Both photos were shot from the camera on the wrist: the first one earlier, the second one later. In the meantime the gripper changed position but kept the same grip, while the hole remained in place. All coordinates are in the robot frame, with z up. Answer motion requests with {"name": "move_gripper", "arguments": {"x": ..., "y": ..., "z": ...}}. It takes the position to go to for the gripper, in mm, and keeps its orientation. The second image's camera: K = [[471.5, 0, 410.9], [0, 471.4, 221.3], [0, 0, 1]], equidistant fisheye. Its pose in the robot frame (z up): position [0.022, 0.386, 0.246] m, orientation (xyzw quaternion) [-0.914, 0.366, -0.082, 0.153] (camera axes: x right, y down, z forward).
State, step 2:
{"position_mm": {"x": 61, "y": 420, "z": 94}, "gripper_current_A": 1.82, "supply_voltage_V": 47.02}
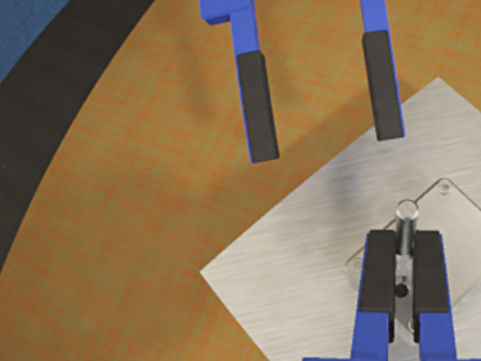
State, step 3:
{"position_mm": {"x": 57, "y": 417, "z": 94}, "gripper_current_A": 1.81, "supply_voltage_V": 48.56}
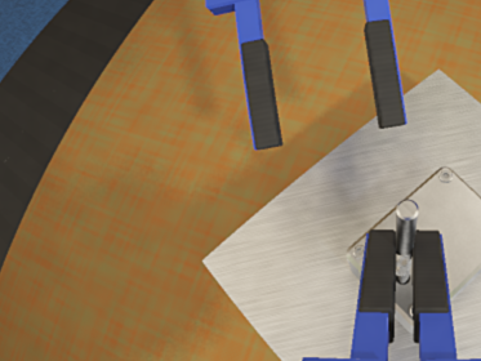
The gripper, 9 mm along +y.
{"name": "move_gripper", "arguments": {"x": 57, "y": 426, "z": 94}}
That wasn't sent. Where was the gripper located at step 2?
{"x": 61, "y": 420, "z": 94}
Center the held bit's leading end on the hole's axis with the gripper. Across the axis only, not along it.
{"name": "move_gripper", "arguments": {"x": 57, "y": 417, "z": 94}}
